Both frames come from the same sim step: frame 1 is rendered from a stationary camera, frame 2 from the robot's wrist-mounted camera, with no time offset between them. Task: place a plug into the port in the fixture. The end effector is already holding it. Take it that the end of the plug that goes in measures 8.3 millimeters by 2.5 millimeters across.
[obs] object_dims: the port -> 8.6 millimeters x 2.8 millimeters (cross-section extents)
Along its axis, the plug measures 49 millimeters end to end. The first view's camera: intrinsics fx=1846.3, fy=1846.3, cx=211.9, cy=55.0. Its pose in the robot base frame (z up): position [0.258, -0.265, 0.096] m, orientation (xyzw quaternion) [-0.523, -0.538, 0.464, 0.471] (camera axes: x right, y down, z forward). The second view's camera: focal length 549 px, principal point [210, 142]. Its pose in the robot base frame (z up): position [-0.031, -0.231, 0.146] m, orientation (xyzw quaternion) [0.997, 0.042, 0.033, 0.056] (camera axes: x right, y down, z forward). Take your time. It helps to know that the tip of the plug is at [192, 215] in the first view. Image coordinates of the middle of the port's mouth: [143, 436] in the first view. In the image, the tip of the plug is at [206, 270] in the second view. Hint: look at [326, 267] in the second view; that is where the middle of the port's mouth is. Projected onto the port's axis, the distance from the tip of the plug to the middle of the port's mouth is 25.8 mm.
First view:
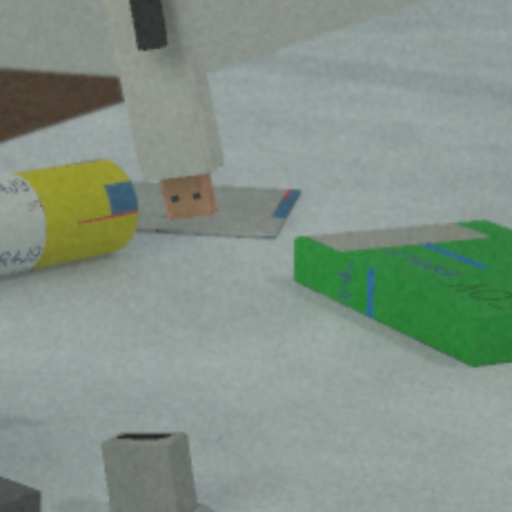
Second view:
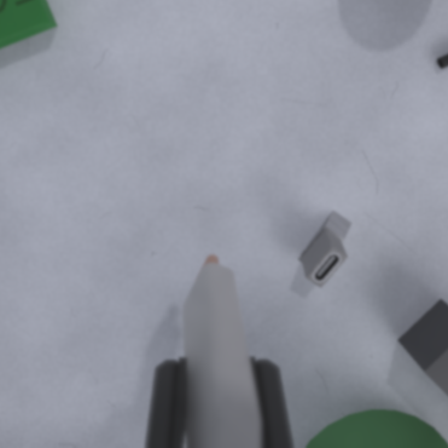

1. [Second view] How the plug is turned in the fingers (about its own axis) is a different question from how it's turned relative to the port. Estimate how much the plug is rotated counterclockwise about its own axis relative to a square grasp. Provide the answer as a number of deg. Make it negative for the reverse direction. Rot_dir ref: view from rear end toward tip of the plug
-25
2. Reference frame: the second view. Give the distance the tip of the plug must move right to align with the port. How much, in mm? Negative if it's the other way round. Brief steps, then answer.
Tip at [206, 270], port at [326, 267]
Gap along the axis ≈ 25.8 mm
Pushed straight in, it lands at [211, 220]
Its miss has a component of 107.9 px left
Scale that way ≈ 3.92 px/mm
Offset = 107.9 / 3.92 = 27.5 mm
Answer: 27.5
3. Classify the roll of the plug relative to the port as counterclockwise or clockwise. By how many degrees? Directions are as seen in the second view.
10° counterclockwise
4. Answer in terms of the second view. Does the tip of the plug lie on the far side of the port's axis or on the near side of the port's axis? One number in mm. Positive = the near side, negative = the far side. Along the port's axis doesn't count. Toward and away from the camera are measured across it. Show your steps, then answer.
The second view: tip at [206, 270], port at [326, 267]
The first view: tip at [192, 215], port at [143, 436]
Let g be the gap along the axis, d the offset away from the second view's camera, and s the offset to the right in the second view
s ≈ -27.5 mm
In the second view it looks -6.2 mm out along the axis: 0.49 g + 0.86 d + 0.17 s = -6.2
In the first view it looks 31.8 mm out along the axis: 0.97 g - 0.03 d - 0.22 s = 31.8
Solving: g = 26.0 mm, d = -16.6 mm
Answer: 16.6
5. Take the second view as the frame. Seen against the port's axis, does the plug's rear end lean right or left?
Right
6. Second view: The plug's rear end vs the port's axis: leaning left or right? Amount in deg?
5° right
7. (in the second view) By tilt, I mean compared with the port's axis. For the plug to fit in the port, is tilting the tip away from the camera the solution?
Yes
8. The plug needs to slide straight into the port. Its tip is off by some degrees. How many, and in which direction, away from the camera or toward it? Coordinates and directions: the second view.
5 degrees, toward the camera.
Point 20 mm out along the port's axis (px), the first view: [123, 293]
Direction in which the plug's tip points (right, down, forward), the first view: [0.20, 0.97, 0.14]
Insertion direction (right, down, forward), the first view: [0.14, 0.99, 0.03]
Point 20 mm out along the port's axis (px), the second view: [340, 311]
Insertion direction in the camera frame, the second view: [0.05, -0.26, 0.96]
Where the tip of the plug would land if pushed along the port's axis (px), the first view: [216, 380]
